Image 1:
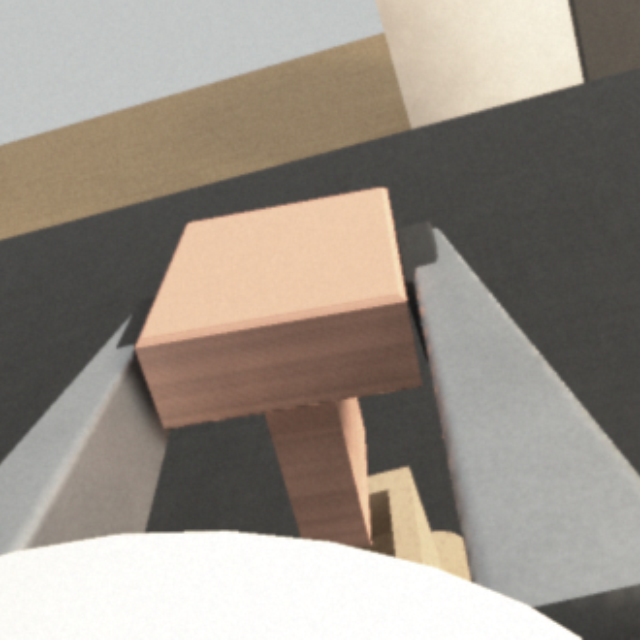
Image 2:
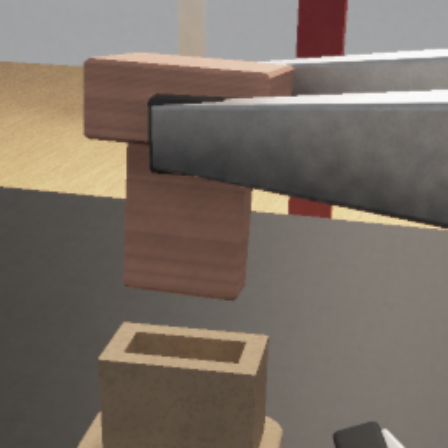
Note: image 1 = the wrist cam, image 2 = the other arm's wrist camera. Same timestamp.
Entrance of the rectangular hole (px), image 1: (363, 551)
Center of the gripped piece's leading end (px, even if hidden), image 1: (339, 491)
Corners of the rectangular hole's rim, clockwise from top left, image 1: (332, 503), (388, 489), (402, 611), (334, 627)
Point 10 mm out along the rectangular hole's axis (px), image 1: (351, 519)
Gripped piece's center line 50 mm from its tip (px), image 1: (288, 296)
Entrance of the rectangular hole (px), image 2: (185, 347)
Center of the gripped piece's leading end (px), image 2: (184, 289)
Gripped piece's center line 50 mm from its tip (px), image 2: (194, 101)
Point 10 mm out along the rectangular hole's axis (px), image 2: (185, 315)
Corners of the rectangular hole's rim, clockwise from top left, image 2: (136, 331), (246, 341), (238, 363), (123, 352)
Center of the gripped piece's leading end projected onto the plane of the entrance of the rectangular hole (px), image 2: (185, 347)
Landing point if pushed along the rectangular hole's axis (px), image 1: (362, 551)
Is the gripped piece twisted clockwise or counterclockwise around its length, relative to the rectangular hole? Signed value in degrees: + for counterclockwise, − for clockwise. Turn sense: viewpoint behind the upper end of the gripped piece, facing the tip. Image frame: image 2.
-1
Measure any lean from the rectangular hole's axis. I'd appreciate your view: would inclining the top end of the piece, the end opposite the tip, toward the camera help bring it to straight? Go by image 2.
Yes
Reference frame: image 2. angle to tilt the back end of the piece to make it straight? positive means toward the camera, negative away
+5°
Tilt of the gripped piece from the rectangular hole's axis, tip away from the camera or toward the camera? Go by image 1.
Away
